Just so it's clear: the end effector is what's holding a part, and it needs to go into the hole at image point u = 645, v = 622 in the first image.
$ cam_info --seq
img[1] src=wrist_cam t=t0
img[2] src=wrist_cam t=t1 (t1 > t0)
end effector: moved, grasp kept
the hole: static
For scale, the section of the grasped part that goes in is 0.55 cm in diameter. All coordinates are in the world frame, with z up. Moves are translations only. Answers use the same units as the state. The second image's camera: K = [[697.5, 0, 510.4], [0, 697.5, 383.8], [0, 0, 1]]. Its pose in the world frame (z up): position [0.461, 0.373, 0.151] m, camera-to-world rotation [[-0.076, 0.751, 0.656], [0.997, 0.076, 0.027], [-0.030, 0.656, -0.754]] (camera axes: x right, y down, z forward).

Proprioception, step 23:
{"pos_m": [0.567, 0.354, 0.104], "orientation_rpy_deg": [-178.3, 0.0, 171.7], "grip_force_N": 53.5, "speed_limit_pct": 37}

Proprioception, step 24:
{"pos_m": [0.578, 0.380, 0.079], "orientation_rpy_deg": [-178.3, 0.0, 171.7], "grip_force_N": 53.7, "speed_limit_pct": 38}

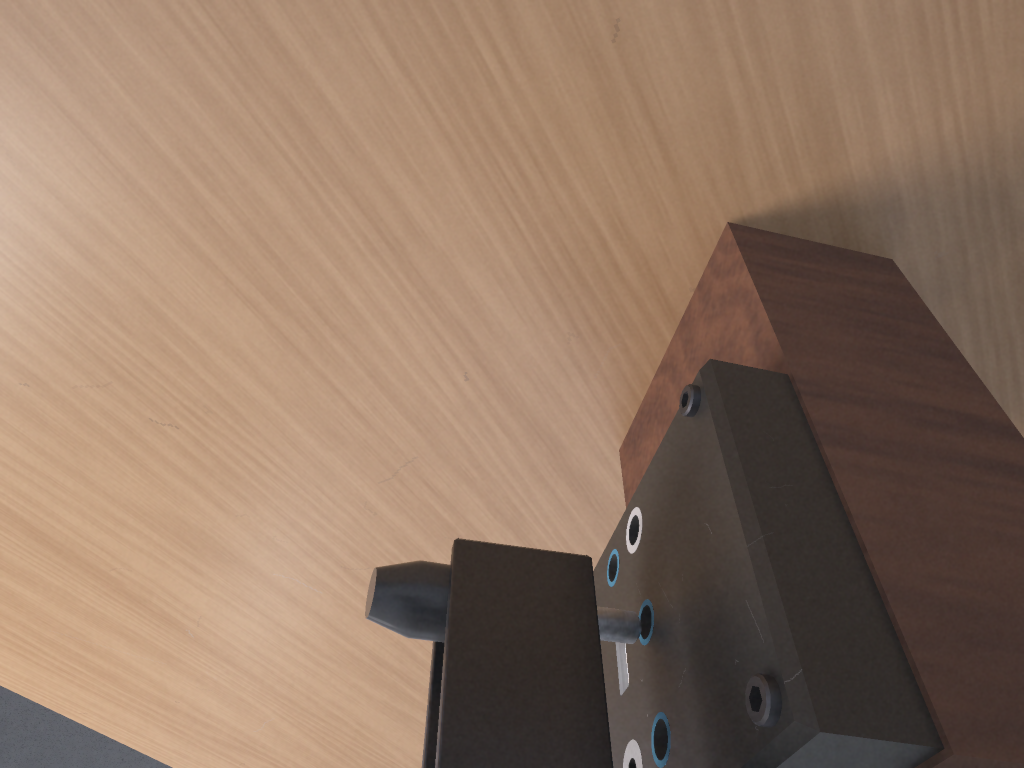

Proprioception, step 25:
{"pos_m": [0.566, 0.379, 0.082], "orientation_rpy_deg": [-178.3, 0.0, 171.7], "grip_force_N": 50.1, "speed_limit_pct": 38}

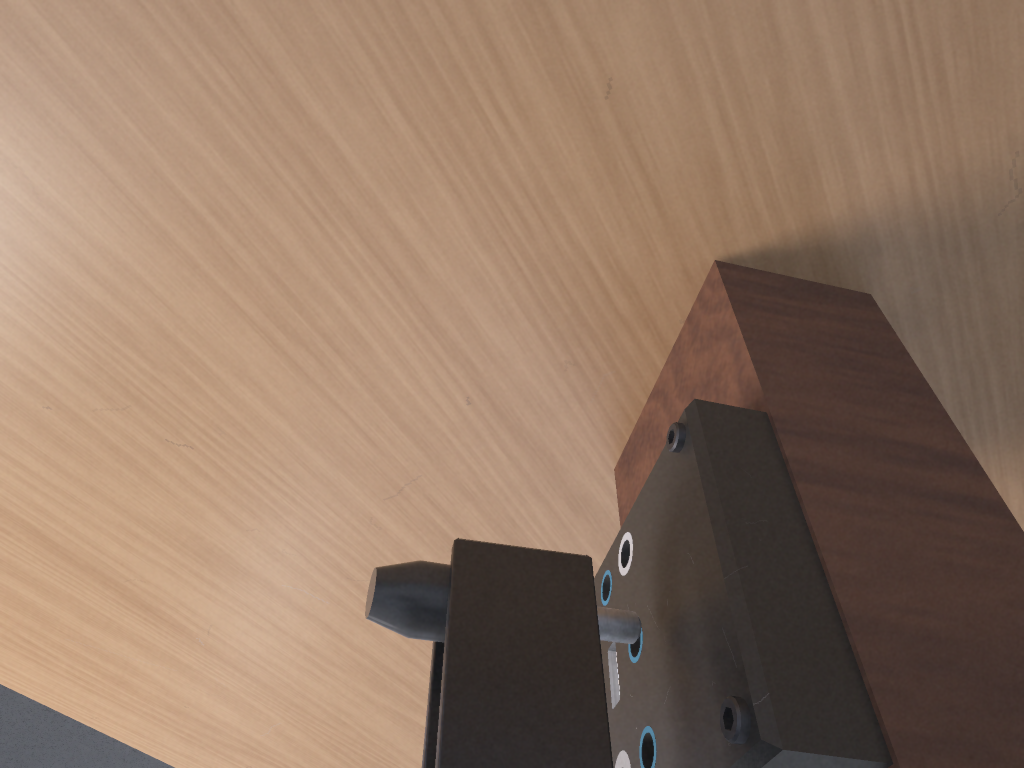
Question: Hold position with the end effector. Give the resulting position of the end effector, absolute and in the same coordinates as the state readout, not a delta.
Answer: [0.566, 0.379, 0.082]
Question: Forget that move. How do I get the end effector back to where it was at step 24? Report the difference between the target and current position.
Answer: [0.012, 0.001, -0.003]
